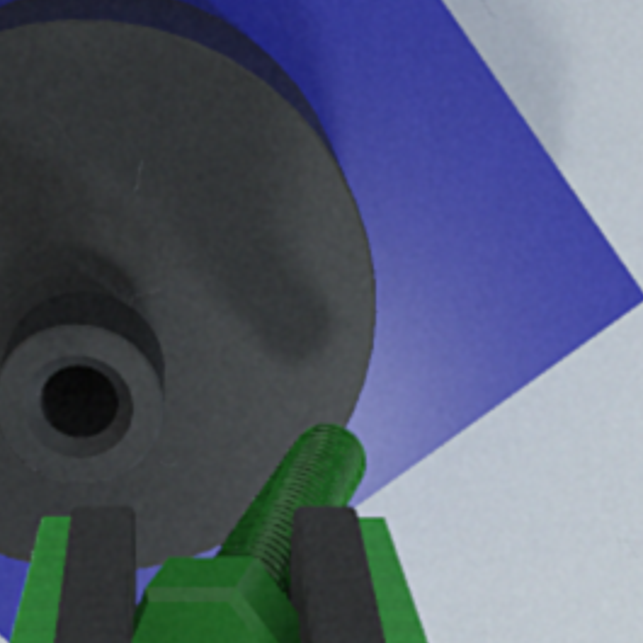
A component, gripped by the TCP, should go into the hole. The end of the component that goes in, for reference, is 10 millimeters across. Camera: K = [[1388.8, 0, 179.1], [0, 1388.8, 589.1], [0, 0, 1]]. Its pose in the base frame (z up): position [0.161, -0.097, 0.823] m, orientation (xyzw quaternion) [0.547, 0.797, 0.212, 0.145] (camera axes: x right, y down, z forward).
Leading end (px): (330, 457)
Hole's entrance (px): (78, 407)
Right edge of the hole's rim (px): (117, 406)
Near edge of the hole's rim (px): (75, 370)
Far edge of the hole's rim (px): (81, 444)
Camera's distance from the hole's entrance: 18.3 cm
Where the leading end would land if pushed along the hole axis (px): (326, 439)
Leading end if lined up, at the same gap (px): (75, 425)
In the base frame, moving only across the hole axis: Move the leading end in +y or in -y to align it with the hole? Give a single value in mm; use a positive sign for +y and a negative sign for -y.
-31.9
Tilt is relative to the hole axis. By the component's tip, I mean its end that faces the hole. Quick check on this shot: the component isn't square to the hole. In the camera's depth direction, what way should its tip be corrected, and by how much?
Toward the camera, 3°
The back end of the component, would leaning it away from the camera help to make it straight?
Yes
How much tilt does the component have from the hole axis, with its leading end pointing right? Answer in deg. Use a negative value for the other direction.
18
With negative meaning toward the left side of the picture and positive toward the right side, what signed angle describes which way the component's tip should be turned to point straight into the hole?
-18°
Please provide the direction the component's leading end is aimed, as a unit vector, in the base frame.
[-0.08, 0.31, -0.95]
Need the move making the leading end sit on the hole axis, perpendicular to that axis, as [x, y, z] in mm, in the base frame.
[7.5, -31.9, 0.0]
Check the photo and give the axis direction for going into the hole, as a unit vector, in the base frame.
[0.00, 0.00, -1.00]
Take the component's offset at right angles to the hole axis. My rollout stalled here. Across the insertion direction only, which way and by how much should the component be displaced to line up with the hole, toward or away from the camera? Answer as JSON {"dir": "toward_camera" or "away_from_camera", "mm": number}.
{"dir": "toward_camera", "mm": 5.9}
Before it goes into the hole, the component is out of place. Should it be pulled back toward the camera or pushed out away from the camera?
Pulled back
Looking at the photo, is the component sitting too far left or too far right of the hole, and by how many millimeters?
Too far right, 32.2 mm
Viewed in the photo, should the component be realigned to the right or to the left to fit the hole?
Left
